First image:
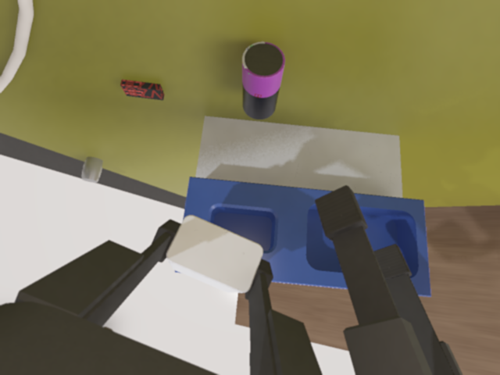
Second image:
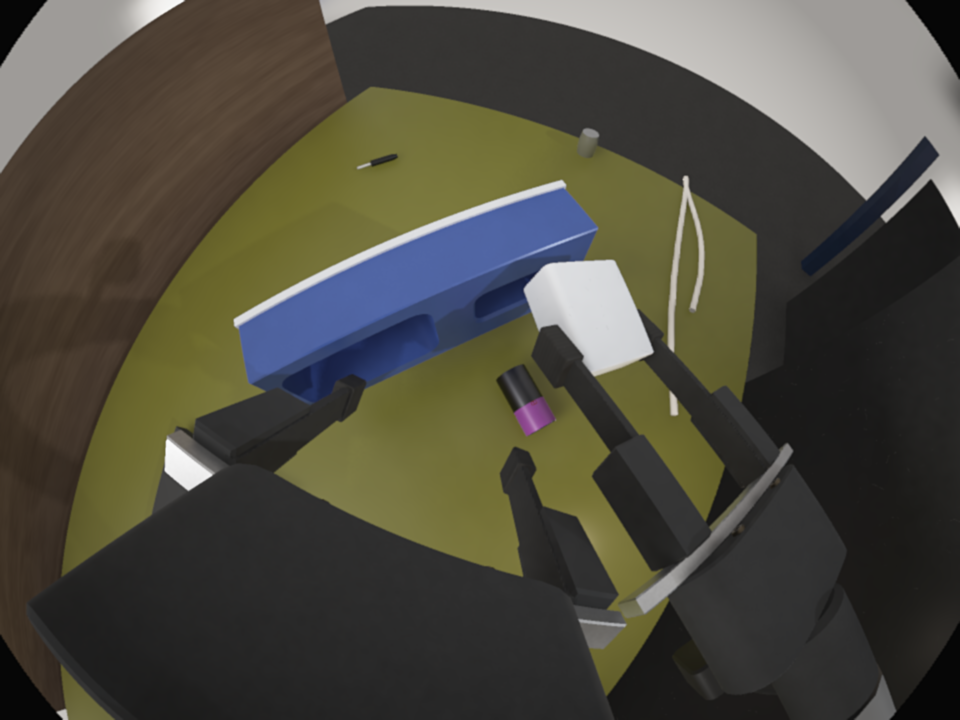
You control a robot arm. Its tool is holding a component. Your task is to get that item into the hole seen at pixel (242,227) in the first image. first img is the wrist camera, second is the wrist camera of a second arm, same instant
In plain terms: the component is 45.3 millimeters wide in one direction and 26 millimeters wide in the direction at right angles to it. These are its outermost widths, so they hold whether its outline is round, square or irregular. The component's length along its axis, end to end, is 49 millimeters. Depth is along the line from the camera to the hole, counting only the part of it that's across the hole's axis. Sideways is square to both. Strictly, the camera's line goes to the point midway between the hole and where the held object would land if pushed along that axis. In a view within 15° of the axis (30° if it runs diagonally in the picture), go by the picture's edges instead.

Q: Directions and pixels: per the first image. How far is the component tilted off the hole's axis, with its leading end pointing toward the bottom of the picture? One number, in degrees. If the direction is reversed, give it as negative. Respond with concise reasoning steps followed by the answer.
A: Leading end at (209, 262)
30 mm back along its center line: (213, 257)
If it were straight, that would be at (203, 261)
The difference has a component of 4.7 px toward the top of the picture
At about 1.81 px/mm, that's 4.7 / 1.81 = 2.6 mm
Its rear end leans asin(2.6 / 30) = 5° that way, so its leading end points toward the bottom of the picture
Final answer: 5
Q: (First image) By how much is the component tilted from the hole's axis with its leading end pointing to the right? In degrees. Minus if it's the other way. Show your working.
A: Leading end at (209, 262)
30 mm back along its center line: (213, 257)
If it were straight, that would be at (203, 261)
The difference has a component of 9.2 px to the right
At about 1.76 px/mm, that's 9.2 / 1.76 = 5.2 mm
Its rear end leans asin(5.2 / 30) = 10° that way, so its leading end points to the left
Final answer: -10
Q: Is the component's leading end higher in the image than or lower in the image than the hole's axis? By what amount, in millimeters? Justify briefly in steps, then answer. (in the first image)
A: Leading end at (209, 262), hole at (242, 227)
Gap along the axis ≈ 13.4 mm
Pushed straight in, it lands at (211, 262)
Its miss has a component of 34.6 px toward the bottom of the picture
Scale that way ≈ 1.4 px/mm
Offset = 34.6 / 1.4 = 24.7 mm
Final answer: 24.7 mm lower
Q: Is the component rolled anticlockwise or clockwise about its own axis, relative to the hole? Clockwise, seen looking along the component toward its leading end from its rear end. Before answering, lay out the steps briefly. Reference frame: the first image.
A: Across its leading end, its midline runs from (178, 249) to (239, 275)
Matched to the hole, that would run from (175, 258) to (241, 265)
So it's rolled about 17° clockwise
Final answer: clockwise
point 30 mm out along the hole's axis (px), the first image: (242, 221)
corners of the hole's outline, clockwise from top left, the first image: (212, 205), (276, 211), (273, 251), (206, 244)
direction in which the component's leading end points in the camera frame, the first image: [-0.21, 0.34, 0.92]
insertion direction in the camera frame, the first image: [-0.04, 0.27, 0.96]
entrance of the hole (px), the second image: (516, 294)
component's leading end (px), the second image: (570, 274)
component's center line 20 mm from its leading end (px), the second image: (585, 311)
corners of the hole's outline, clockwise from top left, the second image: (476, 298), (558, 264), (548, 291), (476, 323)
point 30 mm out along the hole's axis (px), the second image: (544, 339)
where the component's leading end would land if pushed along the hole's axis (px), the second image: (555, 254)
